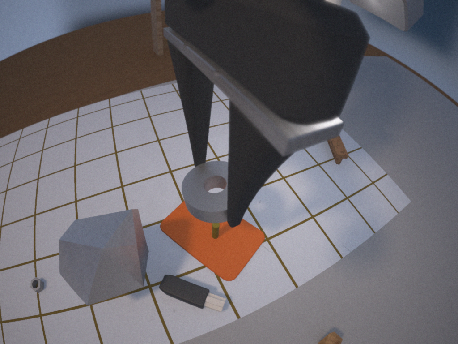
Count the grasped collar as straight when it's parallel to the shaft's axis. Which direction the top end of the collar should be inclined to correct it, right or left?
It should be inclined to the right.
